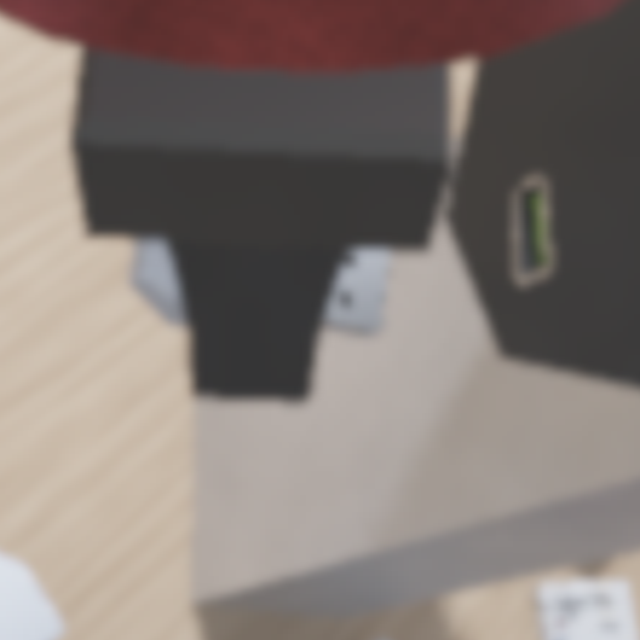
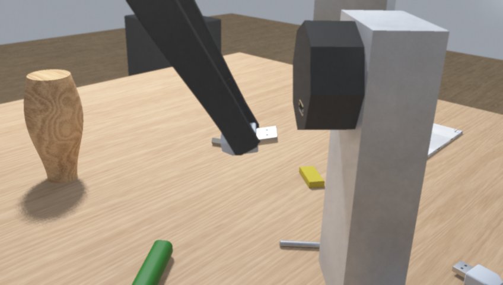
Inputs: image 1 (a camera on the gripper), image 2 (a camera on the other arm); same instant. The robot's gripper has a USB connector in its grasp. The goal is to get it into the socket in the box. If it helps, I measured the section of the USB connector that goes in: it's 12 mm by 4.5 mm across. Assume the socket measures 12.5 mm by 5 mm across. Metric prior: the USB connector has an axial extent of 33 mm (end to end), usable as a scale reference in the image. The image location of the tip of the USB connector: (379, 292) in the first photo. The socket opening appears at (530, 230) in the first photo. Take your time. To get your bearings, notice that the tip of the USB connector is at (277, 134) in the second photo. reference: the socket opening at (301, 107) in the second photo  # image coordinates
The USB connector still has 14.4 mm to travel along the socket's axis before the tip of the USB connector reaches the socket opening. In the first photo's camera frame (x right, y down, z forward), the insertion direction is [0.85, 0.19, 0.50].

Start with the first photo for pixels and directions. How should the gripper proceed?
Tilt the USB connector's back end 11.1 deg closer to the camera, pivoting on its tip. Twist it 9.3 deg counterclockwise, as seen from its back end. Shift the USB connector 13 mm up in the image and 9 mm closer to the camera. Then slide it straight in.
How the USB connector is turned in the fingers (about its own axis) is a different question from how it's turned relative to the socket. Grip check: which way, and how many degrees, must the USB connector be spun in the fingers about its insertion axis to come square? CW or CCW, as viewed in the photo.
CCW 13.8°
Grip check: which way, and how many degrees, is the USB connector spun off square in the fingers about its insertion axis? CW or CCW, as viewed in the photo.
CW 13.8°
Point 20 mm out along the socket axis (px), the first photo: (410, 194)
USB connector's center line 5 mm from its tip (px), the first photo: (345, 284)
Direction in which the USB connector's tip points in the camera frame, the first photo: [0.92, 0.20, 0.32]
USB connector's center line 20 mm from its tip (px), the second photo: (243, 139)
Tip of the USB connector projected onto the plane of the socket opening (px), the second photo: (301, 134)
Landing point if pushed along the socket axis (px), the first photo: (464, 313)
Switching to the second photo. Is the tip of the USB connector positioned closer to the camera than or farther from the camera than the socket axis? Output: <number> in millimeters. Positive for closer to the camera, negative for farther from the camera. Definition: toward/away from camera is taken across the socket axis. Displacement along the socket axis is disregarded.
1
